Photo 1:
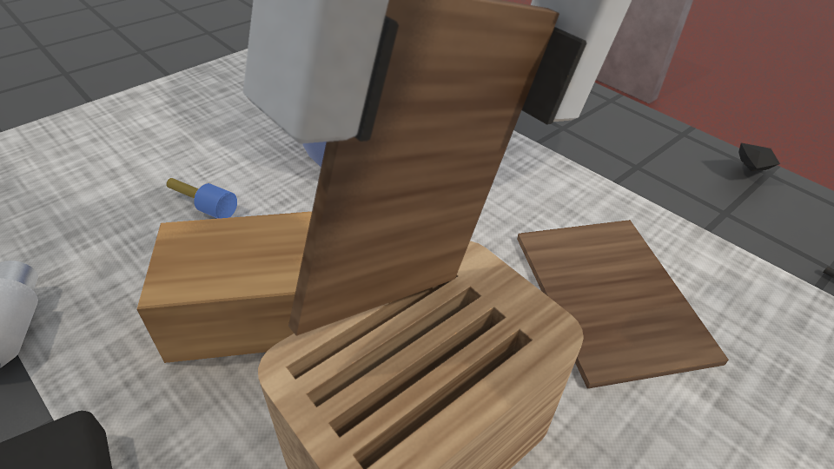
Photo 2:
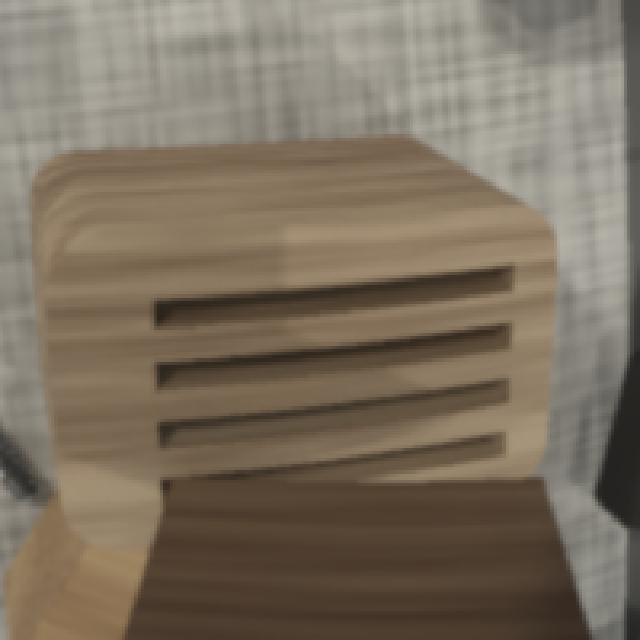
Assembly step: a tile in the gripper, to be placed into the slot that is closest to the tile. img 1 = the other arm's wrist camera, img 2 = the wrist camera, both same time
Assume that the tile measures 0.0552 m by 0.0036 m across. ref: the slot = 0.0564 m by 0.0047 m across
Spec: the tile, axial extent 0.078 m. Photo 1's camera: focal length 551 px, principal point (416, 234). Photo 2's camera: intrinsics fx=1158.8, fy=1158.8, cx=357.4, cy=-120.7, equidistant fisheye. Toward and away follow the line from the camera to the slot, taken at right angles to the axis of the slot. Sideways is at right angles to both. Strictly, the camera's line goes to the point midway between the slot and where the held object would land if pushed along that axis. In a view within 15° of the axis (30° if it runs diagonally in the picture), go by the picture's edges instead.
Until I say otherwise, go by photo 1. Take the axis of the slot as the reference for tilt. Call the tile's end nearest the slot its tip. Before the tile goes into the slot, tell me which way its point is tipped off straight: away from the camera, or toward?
Toward
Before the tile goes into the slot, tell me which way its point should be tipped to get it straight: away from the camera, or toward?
Away
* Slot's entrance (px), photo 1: (378, 317)
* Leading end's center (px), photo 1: (381, 300)
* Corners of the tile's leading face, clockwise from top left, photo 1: (288, 326), (446, 272), (454, 279), (296, 336)
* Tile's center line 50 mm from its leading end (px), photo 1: (434, 130)
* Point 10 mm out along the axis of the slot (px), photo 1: (377, 294)
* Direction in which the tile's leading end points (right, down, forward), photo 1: [-0.27, 0.82, 0.51]
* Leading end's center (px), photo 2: (357, 490)
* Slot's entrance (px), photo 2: (341, 471)
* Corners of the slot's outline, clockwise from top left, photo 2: (161, 479), (506, 431), (505, 455), (162, 505)
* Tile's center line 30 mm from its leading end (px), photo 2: (357, 603)
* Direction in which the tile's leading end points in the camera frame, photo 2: [0.00, 0.00, 1.00]
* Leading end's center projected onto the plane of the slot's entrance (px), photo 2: (340, 464)
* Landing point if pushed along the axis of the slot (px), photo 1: (382, 320)
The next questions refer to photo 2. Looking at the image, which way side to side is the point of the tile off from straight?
Right
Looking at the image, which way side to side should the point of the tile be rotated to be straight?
Left
